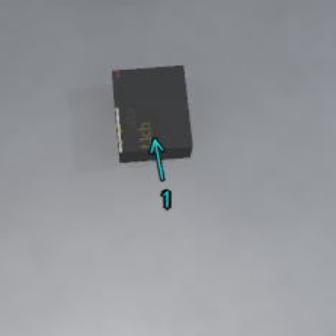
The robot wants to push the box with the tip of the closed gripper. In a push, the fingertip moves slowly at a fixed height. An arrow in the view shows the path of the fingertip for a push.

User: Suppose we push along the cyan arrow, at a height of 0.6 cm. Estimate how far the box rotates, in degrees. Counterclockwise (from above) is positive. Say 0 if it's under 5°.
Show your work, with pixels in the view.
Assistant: The push goes from (162, 179) to (154, 140).
In the view, it goes mostly up.
The center of mass is at (151, 114).
The push's line passes through the center of mass.
Pushing up, through the center of mass, slides it with almost no turn.
Answer: 0
